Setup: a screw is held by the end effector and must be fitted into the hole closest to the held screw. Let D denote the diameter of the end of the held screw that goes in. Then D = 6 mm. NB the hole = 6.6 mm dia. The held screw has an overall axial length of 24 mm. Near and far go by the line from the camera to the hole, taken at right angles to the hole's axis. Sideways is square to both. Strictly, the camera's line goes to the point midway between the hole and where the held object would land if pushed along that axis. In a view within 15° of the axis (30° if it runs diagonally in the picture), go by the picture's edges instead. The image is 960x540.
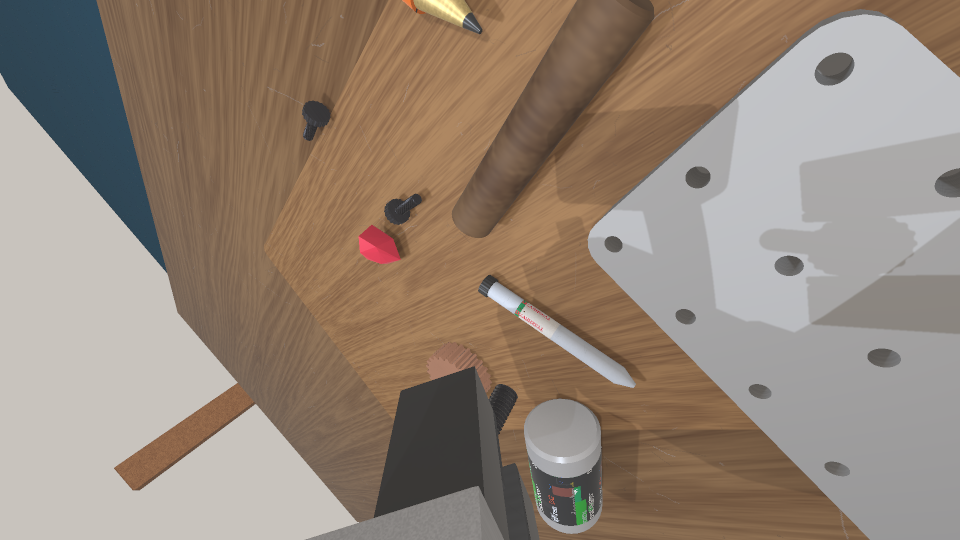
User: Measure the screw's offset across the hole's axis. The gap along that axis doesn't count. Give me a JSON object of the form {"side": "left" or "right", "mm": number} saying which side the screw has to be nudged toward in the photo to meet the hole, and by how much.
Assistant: {"side": "left", "mm": 2}
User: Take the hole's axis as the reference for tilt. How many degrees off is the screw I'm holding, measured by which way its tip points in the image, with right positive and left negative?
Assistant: -8°
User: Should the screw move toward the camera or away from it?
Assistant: toward
